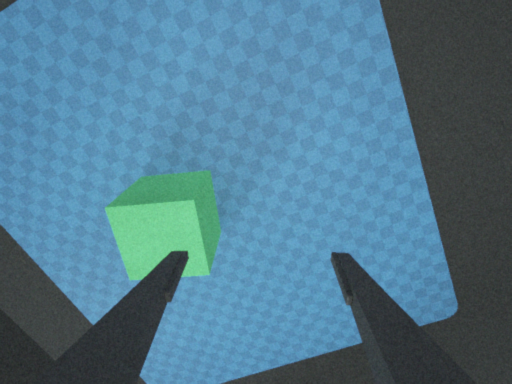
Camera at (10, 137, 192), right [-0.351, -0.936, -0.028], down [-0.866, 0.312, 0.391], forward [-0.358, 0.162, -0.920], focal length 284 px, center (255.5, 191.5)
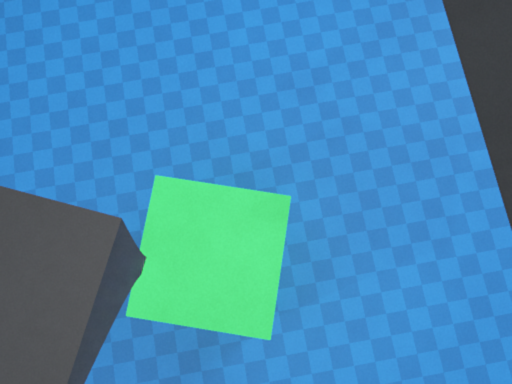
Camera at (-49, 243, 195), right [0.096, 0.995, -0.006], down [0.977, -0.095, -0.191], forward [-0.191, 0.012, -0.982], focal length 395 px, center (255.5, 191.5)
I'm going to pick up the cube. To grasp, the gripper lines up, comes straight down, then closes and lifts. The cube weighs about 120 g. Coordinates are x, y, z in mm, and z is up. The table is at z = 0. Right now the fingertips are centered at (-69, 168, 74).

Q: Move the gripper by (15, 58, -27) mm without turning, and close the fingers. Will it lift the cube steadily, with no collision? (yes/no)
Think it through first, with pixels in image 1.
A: Open fingertips: (102, 235) and (219, 236)
Their height above the table: 47 mm
Way in: clear.
The fingers overlap it by 4 mm from their tips.
Width at the pads: 51 mm
Once gripped, the pads press on it about 5° from head-on.
Weight: about 120 g
Center of mass: (172, 221), 3 mm horizontally from the middle of where it's gripped
The pads can hold that.
Answer: yes

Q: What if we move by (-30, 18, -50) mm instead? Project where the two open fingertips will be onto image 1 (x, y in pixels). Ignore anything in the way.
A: (201, 252) and (301, 253)

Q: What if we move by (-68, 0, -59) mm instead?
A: (245, 277) and (337, 279)
